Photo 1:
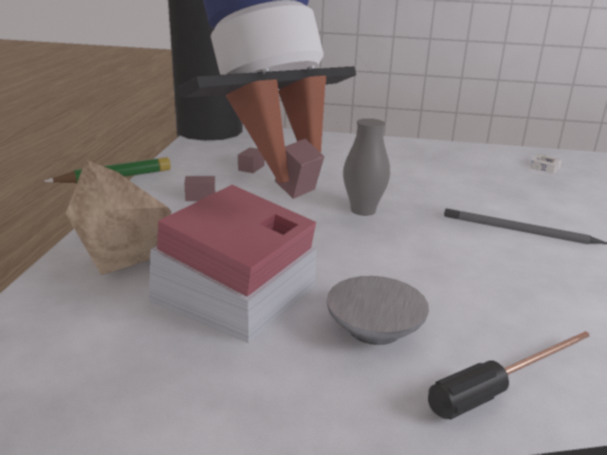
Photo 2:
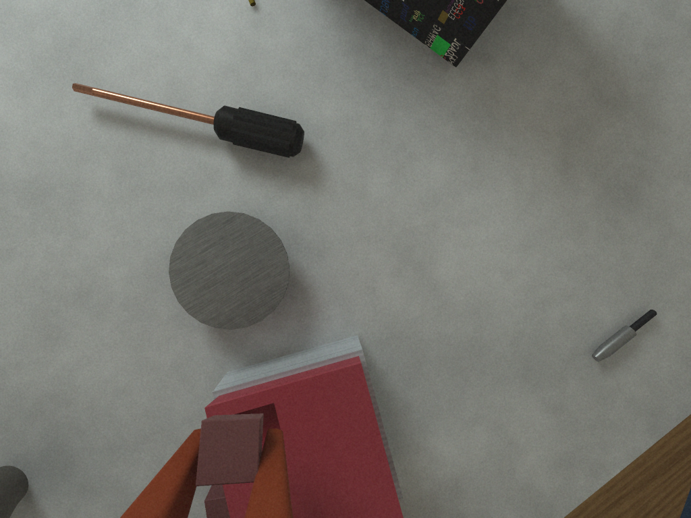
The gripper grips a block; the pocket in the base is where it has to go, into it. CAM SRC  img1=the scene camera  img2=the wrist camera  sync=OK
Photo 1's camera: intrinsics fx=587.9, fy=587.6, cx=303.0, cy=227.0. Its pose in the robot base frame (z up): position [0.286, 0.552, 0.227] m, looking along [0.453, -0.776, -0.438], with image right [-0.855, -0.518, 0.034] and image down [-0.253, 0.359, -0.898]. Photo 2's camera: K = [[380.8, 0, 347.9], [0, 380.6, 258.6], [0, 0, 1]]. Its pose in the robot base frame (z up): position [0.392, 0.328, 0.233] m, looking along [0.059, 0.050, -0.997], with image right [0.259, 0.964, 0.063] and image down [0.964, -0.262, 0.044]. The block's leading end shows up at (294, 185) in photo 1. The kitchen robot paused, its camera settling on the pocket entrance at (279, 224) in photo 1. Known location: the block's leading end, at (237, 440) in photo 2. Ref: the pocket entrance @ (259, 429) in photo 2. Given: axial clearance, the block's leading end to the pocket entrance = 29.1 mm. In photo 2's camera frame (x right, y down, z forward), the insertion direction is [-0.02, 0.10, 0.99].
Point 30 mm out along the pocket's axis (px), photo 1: (286, 180)
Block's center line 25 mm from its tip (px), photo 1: (303, 152)
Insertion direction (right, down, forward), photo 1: [-0.16, 0.85, 0.50]
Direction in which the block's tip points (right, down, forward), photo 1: [-0.20, 0.68, 0.71]
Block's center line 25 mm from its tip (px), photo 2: (229, 450)
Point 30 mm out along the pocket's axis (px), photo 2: (241, 458)
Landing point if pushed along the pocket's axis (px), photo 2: (255, 414)
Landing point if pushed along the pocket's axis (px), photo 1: (287, 228)
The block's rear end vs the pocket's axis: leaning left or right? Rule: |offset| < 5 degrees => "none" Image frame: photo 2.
Right
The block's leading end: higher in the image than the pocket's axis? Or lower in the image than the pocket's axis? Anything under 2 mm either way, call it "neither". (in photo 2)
Higher
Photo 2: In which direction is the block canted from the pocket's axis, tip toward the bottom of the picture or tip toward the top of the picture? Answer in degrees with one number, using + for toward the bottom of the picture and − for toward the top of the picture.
13
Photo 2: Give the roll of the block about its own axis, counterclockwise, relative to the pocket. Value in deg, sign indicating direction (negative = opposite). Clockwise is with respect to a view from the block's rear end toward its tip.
-15
